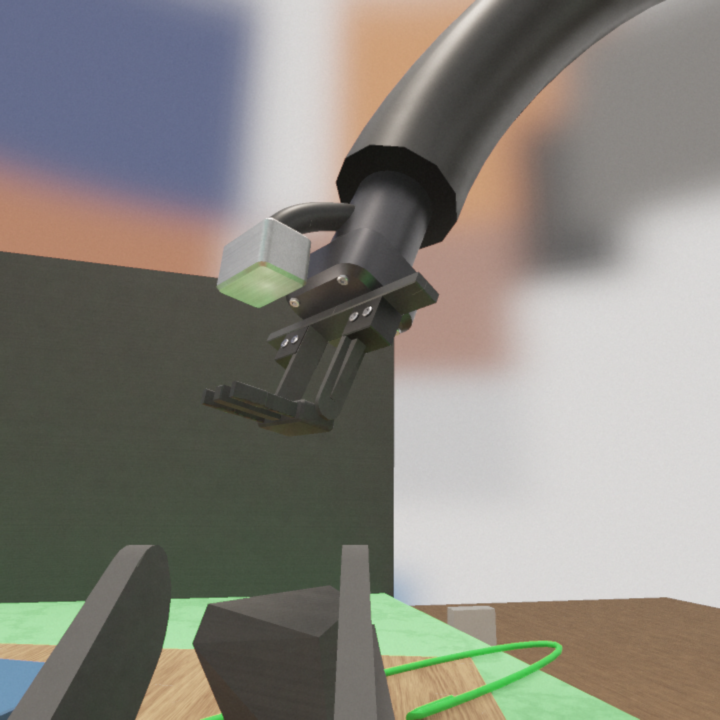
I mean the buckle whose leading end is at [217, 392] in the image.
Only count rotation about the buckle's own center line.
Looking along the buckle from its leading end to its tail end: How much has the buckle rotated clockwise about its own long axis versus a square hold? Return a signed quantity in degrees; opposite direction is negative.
+2
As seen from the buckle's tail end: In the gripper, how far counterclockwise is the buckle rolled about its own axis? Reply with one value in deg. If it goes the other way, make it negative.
+2
